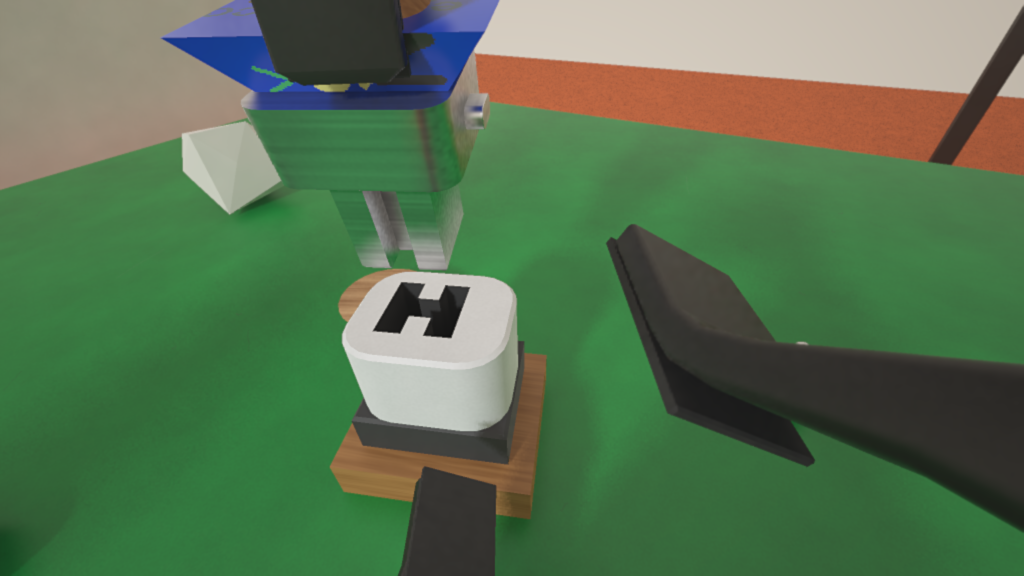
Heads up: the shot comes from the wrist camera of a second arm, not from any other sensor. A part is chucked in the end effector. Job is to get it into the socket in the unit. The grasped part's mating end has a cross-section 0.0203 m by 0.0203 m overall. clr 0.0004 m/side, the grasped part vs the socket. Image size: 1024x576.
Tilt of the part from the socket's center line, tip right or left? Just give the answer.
right
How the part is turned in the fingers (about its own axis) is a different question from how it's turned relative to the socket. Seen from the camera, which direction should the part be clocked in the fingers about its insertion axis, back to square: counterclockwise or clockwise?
counterclockwise
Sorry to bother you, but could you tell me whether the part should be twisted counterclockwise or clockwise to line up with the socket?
Clockwise
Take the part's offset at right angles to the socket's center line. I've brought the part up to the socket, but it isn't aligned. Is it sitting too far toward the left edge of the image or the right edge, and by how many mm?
The right edge, 1.5 mm
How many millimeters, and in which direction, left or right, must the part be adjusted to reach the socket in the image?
1.5 mm, left
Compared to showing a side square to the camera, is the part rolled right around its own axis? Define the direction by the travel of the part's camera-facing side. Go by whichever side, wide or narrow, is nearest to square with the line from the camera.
no
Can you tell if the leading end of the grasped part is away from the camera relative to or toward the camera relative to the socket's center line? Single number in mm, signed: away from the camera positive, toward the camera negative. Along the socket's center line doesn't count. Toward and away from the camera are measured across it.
1.9
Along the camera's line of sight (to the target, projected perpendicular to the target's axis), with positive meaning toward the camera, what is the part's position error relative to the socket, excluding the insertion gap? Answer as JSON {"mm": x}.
{"mm": -1.9}
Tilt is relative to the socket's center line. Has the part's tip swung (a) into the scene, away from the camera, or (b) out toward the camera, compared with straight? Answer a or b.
a
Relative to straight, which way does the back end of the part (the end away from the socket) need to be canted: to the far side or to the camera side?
Far side
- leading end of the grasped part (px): [416, 241]
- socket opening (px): [424, 307]
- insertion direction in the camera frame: [0.03, 0.78, 0.62]
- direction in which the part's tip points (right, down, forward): [0.05, 0.67, 0.74]
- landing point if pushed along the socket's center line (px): [428, 302]
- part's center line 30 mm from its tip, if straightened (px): [391, 116]
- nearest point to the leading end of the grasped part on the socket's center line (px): [411, 246]
